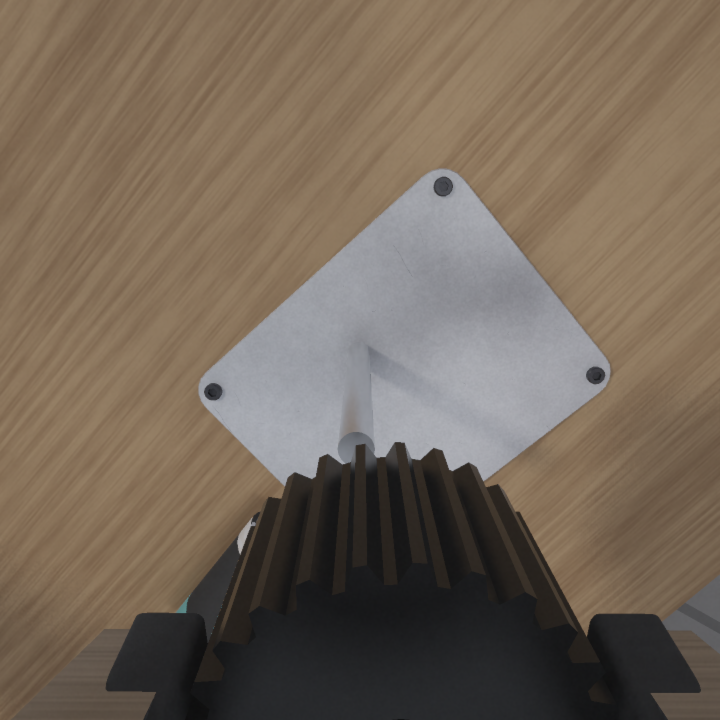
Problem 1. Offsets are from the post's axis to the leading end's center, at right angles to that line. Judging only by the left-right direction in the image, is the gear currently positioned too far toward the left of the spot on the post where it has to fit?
No
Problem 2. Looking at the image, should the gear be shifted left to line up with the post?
Yes
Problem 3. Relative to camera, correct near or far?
Near
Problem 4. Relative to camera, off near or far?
Far
